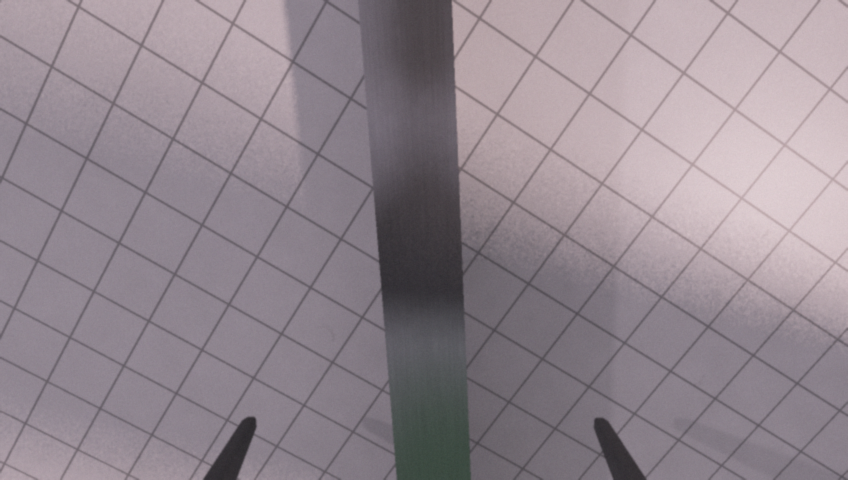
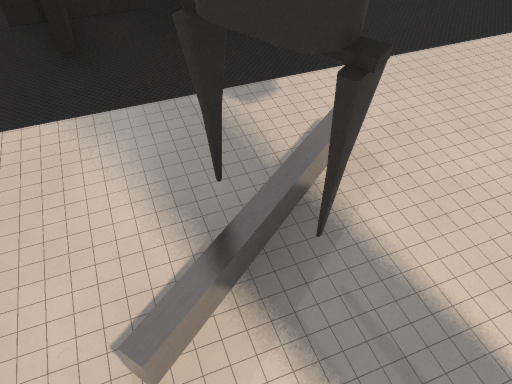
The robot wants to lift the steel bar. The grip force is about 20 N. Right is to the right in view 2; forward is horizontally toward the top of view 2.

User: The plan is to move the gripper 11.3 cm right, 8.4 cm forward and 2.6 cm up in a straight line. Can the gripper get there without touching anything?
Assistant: Yes.
